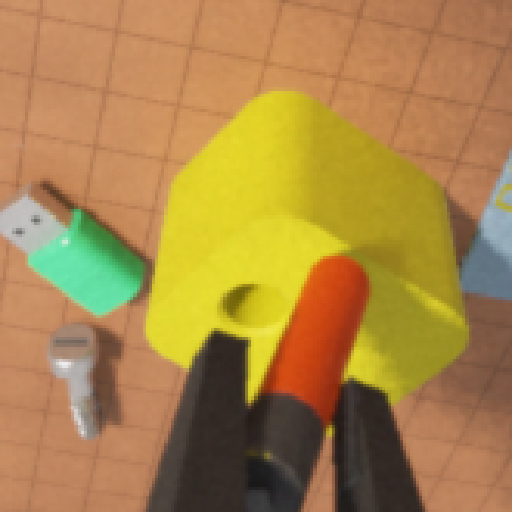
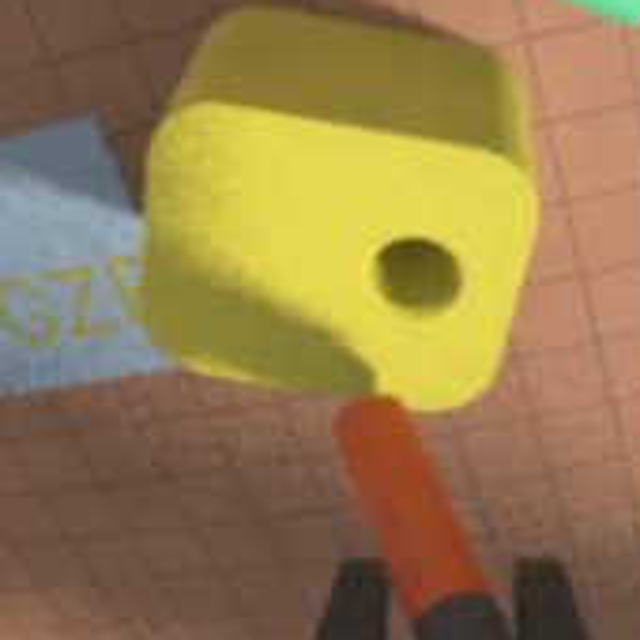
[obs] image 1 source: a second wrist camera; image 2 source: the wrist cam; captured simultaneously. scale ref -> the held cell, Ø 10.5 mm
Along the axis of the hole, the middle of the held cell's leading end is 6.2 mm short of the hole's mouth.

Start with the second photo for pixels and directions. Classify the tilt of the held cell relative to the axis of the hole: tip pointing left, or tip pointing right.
left
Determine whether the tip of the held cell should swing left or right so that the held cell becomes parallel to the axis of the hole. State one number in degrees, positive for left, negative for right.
-21
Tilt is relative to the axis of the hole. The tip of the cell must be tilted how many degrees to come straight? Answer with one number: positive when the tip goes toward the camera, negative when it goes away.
-6°
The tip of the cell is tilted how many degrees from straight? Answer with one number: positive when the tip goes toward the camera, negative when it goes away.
+6°
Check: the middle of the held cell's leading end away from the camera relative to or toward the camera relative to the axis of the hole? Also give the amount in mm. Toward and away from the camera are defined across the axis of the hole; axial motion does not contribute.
20 mm away
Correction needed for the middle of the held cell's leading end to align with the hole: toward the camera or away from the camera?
toward
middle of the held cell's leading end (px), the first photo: [339, 283]
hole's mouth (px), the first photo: [255, 310]
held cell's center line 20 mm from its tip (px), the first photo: [309, 362]
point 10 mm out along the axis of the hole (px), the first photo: [252, 361]
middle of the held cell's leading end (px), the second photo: [369, 418]
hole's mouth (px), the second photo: [412, 277]
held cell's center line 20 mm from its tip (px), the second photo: [417, 532]
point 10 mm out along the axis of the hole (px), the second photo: [410, 324]
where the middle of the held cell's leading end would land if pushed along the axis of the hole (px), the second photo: [371, 389]
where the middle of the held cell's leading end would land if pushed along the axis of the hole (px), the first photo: [338, 253]
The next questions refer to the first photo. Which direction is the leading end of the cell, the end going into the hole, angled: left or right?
right
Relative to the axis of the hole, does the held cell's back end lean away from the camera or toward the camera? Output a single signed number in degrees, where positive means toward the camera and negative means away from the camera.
16
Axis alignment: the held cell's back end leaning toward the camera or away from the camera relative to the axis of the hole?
toward
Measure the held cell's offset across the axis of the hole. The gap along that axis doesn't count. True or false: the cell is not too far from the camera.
True
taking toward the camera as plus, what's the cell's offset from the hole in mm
+14 mm
